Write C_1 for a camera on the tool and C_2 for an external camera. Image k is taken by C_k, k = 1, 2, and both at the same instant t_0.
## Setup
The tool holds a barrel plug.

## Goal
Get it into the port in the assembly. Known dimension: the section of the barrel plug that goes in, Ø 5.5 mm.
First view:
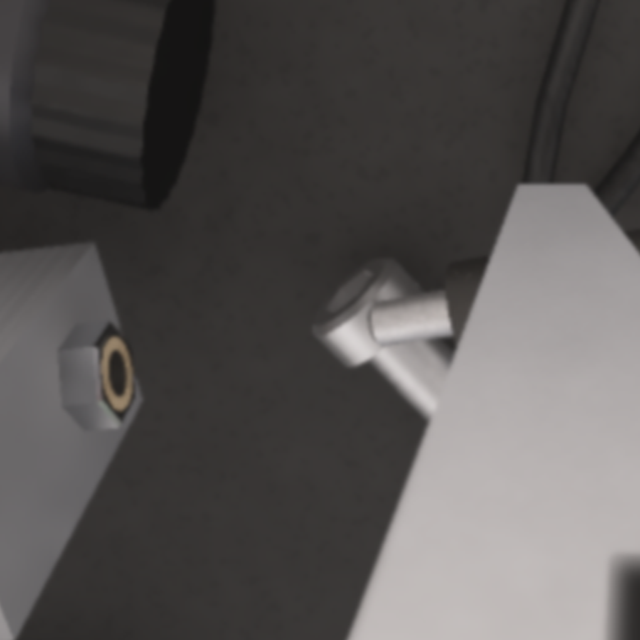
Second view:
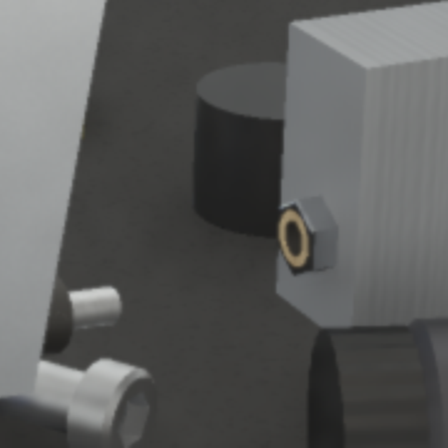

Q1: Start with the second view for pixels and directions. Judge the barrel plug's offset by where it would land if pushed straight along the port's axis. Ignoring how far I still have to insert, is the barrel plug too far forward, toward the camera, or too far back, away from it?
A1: It's too far back.

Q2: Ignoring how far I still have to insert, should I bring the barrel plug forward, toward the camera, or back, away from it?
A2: I should bring it forward.

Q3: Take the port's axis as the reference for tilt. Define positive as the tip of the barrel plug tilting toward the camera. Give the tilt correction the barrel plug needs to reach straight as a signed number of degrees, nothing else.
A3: 9

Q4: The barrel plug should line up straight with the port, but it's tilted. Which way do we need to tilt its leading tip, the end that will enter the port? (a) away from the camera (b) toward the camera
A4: b

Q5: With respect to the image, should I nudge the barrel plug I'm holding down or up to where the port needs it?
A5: up
